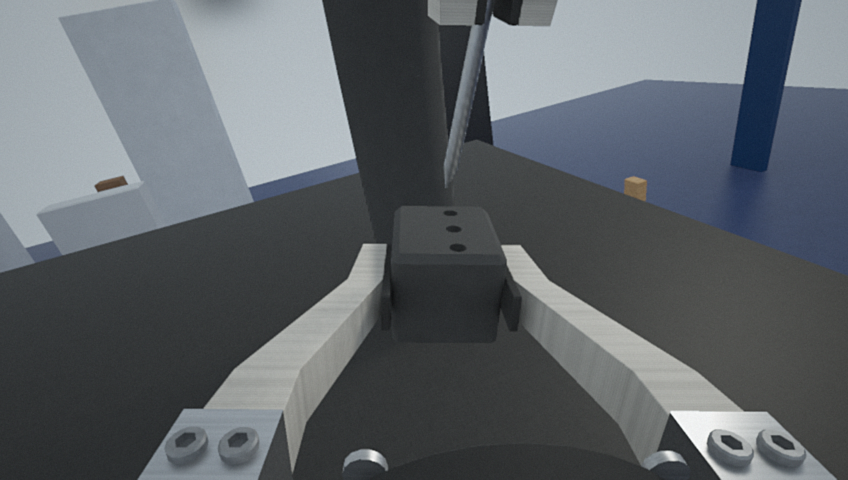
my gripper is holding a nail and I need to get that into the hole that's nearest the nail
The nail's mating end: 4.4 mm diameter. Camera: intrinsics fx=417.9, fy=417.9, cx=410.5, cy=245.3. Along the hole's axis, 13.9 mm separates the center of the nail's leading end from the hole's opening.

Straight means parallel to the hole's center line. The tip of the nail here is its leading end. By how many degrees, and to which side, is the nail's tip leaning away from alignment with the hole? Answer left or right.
8 degrees, left
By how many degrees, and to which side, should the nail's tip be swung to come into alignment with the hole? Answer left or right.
8 degrees, right
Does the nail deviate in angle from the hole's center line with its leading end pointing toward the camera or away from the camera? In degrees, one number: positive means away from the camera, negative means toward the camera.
7
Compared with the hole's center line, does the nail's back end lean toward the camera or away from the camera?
toward
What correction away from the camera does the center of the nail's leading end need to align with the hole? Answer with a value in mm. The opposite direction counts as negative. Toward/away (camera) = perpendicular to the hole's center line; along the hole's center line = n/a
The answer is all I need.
-0.4
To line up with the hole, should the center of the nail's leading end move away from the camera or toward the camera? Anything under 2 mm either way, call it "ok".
ok
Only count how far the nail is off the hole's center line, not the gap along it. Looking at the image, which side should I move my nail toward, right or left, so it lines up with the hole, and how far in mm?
Right, 3.1 mm
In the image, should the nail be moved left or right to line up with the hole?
Right
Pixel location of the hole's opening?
(453, 229)
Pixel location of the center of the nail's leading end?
(446, 187)
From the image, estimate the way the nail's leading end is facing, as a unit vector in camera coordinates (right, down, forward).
[-0.14, 0.81, 0.57]
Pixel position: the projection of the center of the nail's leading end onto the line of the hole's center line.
(456, 188)
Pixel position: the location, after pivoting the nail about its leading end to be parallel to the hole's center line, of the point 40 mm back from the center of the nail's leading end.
(454, 45)
